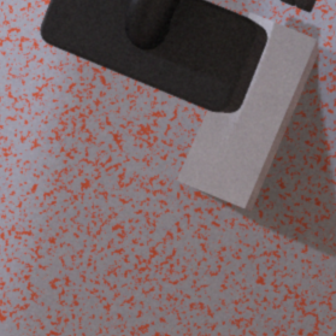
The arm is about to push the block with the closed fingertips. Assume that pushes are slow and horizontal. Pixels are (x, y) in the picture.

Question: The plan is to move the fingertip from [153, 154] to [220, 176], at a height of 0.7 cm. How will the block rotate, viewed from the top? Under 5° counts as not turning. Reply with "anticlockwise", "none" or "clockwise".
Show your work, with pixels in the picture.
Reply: In the picture, it goes mostly right.
The center of mass is at [250, 113].
The push's line passes below the center of mass.
Pushing right, below the center of mass, turns it counterclockwise.
Answer: anticlockwise
